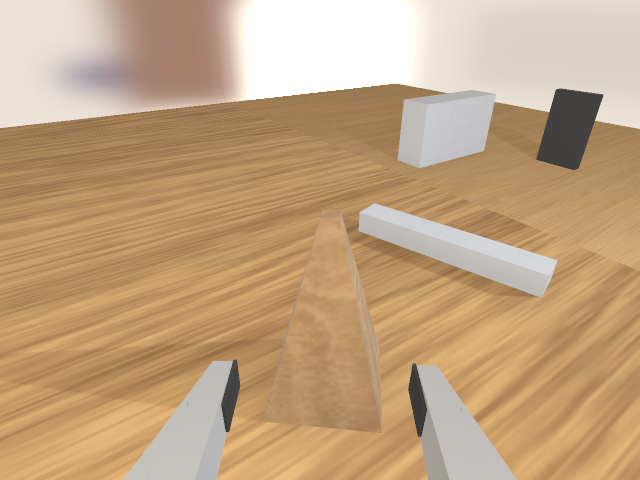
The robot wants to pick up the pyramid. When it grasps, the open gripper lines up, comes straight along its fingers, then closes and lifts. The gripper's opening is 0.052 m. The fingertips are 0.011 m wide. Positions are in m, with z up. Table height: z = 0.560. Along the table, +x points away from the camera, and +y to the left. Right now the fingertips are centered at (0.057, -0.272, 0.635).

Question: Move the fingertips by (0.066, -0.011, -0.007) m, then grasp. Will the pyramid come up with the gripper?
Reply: Yes.

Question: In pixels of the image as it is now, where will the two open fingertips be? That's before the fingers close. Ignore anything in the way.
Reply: (289, 271) and (404, 273)

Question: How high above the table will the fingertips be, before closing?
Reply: 0.067 m
